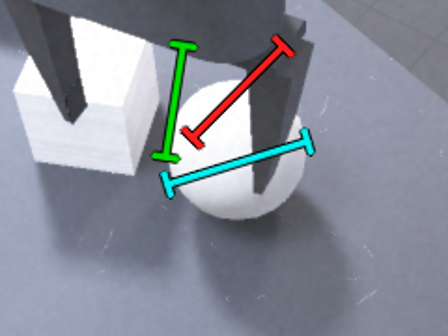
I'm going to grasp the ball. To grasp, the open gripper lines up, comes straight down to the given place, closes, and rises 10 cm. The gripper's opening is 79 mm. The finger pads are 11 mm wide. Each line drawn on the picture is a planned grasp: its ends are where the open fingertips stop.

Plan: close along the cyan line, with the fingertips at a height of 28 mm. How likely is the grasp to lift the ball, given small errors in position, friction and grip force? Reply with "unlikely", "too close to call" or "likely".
likely
